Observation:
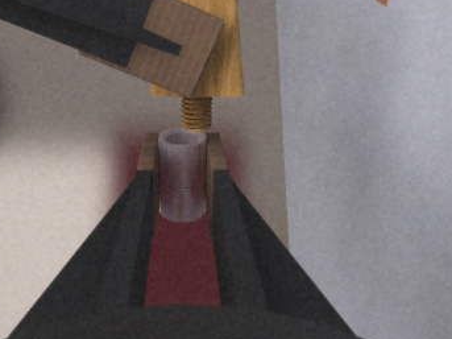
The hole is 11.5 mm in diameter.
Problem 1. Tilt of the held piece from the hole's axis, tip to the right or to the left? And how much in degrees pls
0°
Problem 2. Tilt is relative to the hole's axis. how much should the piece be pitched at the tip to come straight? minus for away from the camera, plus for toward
-3°
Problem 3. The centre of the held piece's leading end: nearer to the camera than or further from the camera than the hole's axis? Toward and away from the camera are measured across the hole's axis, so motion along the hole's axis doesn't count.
Nearer
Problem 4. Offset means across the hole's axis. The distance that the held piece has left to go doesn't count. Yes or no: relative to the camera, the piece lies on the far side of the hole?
No
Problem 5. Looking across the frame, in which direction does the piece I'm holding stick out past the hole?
To the right.
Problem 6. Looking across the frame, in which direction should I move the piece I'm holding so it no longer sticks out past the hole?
To the left.
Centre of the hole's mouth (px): (182, 136)
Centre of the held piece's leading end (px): (196, 127)
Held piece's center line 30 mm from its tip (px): (197, 33)
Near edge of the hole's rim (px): (182, 143)
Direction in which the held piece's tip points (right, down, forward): [-0.01, 0.95, 0.30]
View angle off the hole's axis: 67°
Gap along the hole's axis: 0.0049 m
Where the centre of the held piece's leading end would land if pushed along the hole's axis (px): (196, 141)
